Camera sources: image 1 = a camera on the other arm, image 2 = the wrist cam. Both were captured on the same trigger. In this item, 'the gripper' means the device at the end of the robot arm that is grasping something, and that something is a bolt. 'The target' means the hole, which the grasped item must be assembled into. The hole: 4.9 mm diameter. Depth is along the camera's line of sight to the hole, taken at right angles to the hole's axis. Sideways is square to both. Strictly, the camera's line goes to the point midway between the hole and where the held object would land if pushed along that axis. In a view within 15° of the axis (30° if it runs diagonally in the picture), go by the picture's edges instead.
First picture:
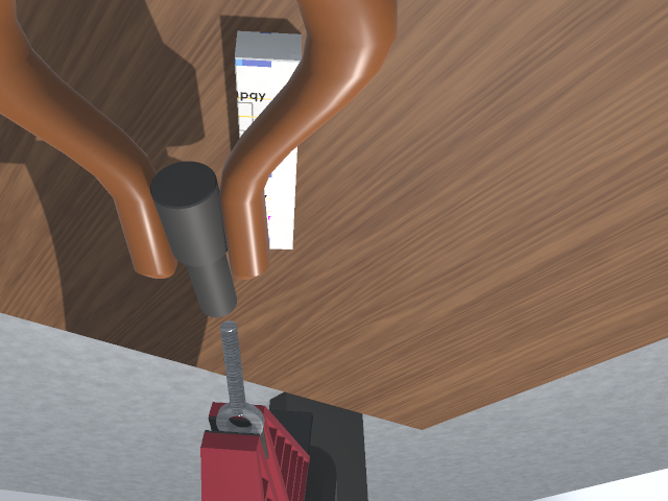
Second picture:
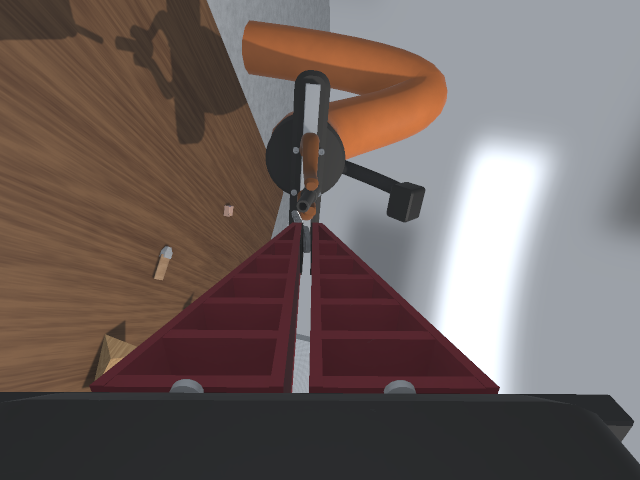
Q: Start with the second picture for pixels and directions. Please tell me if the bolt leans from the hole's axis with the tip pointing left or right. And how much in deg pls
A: 20° left
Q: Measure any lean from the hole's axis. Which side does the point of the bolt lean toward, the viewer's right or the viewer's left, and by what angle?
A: The viewer's left, 20°
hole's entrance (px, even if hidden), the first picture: (219, 302)
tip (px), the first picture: (228, 325)
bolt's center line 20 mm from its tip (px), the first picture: (236, 389)
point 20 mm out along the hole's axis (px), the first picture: (232, 348)
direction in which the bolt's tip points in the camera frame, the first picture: [-0.01, -0.86, -0.51]
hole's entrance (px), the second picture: (302, 206)
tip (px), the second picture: (294, 213)
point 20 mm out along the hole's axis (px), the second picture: (295, 219)
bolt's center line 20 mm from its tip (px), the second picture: (301, 229)
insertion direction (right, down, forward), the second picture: [0.15, -0.41, 0.90]
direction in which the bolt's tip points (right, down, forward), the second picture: [-0.22, -0.44, 0.87]
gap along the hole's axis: 12.4 mm
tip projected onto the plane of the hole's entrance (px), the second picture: (299, 205)
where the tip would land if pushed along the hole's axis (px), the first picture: (219, 295)
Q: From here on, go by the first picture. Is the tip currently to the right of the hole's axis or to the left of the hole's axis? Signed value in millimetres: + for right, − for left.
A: +0.6
